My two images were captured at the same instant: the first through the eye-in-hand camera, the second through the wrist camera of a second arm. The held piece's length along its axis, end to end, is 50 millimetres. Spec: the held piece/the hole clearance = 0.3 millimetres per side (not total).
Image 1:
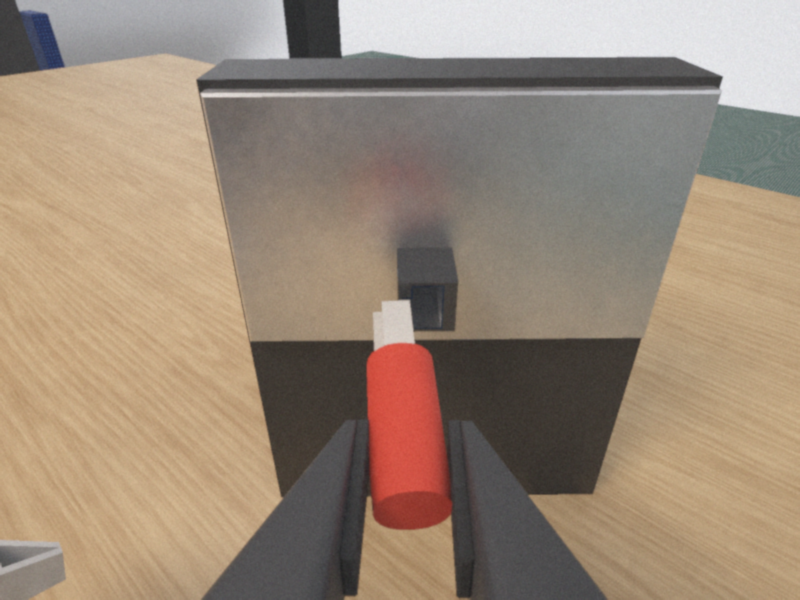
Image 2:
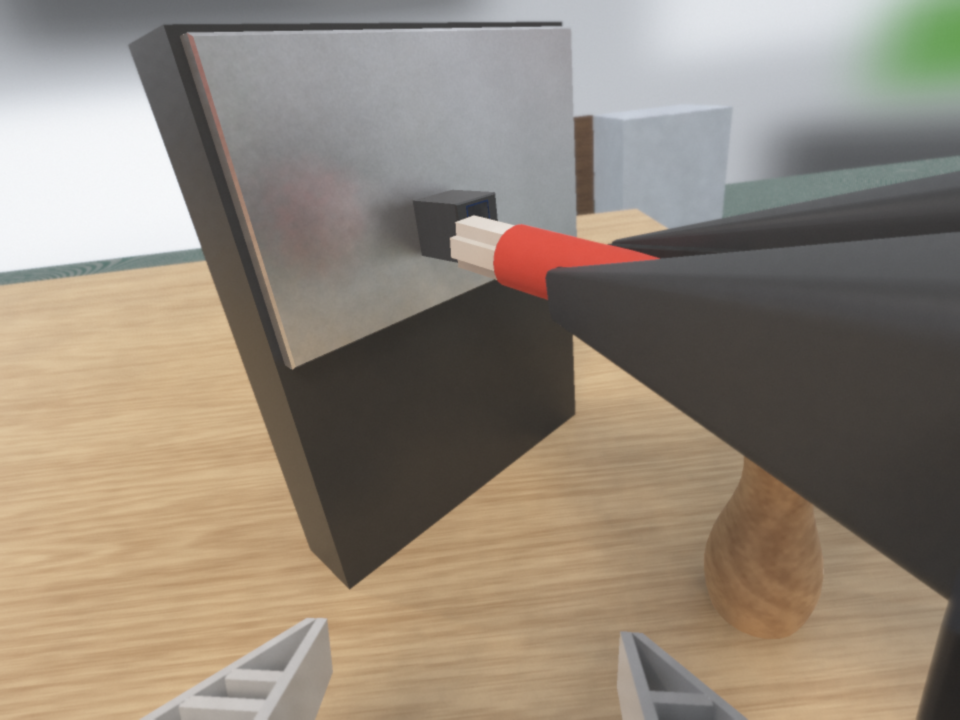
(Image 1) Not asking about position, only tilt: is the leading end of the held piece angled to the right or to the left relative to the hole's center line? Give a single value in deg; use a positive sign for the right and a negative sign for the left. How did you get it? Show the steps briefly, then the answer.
Leading end at (395, 318)
50 mm back along its center line: (412, 511)
If it were straight, that would be at (396, 491)
The difference has a component of 14.4 px to the right
At about 5.82 px/mm, that's 14.4 / 5.82 = 2.5 mm
Its rear end leans asin(2.5 / 50) = 3° that way, so its leading end points to the left
=> -3
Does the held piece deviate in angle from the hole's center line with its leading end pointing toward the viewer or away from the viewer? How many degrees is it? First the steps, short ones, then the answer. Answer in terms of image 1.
Leading end at (395, 318)
50 mm back along its center line: (412, 511)
If it were straight, that would be at (396, 491)
The difference has a component of 22.5 px away from the viewer
At about 3.62 px/mm, that's 22.5 / 3.62 = 6.2 mm
Its rear end leans asin(6.2 / 50) = 7° that way, so its leading end points toward the viewer
=> toward, 7°
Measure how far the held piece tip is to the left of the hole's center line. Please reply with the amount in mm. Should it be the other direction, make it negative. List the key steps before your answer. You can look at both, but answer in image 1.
Leading end at (395, 318), hole at (427, 307)
Gap along the axis ≈ 2.4 mm
Pushed straight in, it lands at (395, 312)
Its miss has a component of 31.7 px to the left
Scale that way ≈ 4.02 px/mm
Offset = 31.7 / 4.02 = 7.9 mm
=> 7.9
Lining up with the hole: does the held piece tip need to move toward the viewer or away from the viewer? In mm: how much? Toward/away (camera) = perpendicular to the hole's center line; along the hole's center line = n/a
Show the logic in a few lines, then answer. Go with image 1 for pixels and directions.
Image 1: leading end at (395, 318), hole at (427, 307)
Image 2: leading end at (465, 241), hole at (479, 227)
Let g be the gap along the axis, d the offset away from image 1's camera, and s the offset to the right in image 1
s ≈ -7.9 mm
In image 1 it looks 1.8 mm out along the axis: 0.57 g + 0.82 d + 0.04 s = 1.8
In image 2 it looks 3.7 mm across the axis (down is positive): 0.93 d - 0.36 s = 3.7
Solving: g = 2.4 mm, d = 0.9 mm
=> toward, 0.9 mm
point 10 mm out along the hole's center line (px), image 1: (429, 332)
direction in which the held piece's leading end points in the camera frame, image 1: [-0.07, -0.65, 0.76]
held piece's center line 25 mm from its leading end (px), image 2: (546, 264)
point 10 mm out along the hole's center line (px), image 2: (508, 231)
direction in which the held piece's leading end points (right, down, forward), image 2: [-0.75, -0.33, 0.57]
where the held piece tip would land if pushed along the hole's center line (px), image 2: (458, 240)
